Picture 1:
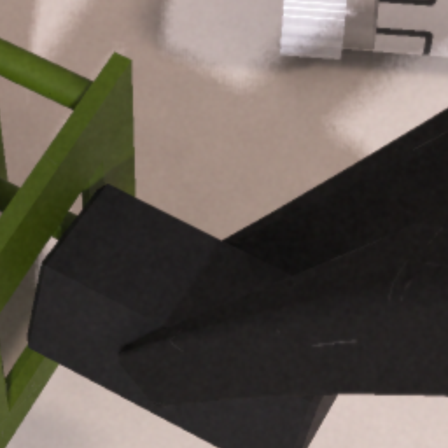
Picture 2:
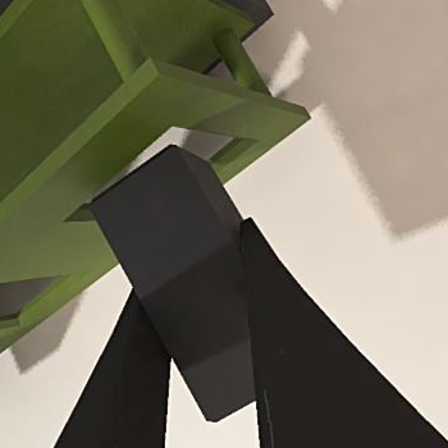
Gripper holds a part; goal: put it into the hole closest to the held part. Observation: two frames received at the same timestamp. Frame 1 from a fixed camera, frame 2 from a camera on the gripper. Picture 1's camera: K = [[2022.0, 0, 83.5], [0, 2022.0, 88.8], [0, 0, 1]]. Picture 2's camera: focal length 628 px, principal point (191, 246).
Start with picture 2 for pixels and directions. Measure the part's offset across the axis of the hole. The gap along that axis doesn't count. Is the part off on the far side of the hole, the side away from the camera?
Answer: No
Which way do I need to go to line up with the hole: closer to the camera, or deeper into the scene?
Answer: Deeper into the scene.
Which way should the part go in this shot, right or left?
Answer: It should go right.
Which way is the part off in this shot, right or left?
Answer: It's off to the left.
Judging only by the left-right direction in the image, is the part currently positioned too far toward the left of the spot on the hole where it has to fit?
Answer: Yes
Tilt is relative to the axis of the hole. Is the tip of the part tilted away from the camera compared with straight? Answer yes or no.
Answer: no
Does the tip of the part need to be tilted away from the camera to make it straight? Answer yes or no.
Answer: yes
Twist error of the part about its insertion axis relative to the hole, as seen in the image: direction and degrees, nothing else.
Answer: clockwise 15°
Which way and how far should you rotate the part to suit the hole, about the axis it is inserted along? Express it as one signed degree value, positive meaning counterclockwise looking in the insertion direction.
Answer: +15°
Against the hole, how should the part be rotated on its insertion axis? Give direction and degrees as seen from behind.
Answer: Anticlockwise 15°
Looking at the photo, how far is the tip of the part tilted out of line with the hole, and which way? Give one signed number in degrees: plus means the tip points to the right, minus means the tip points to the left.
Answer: -2°
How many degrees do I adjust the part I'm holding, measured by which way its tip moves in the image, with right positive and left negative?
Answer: 2°
